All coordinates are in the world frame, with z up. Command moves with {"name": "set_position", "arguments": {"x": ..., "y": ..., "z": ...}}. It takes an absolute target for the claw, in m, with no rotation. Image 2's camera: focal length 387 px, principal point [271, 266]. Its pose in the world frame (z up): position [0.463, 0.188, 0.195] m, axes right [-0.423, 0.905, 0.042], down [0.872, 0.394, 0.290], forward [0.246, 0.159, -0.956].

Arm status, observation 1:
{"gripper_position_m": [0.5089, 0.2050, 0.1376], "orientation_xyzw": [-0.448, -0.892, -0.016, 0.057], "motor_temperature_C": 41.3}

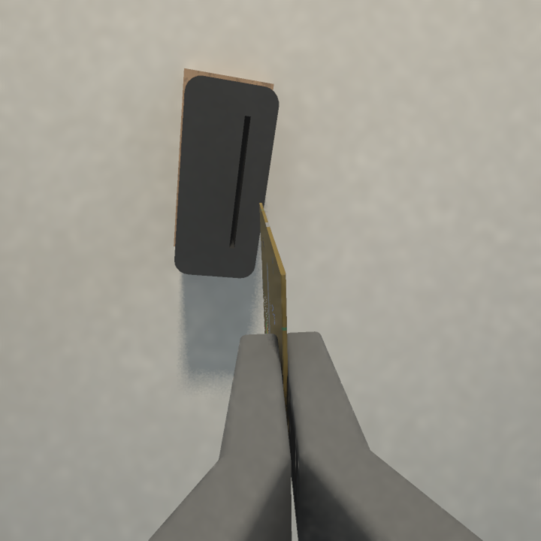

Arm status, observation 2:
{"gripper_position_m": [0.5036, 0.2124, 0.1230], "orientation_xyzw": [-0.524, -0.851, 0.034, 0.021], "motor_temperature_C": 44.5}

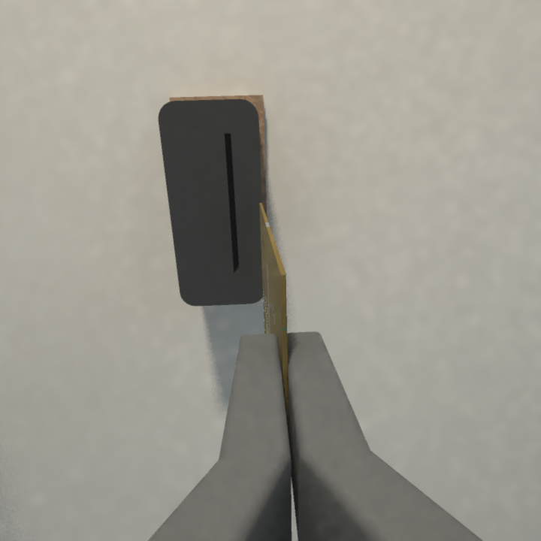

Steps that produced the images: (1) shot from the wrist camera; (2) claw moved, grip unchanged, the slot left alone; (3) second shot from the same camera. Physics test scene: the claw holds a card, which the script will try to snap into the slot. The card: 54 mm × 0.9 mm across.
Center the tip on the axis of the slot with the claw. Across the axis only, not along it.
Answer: {"name": "set_position", "arguments": {"x": 0.4870, "y": 0.1916, "z": 0.1249}}

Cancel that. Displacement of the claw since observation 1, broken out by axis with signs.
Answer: [-0.0053, 0.0074, -0.0146]

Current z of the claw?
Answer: 0.1230
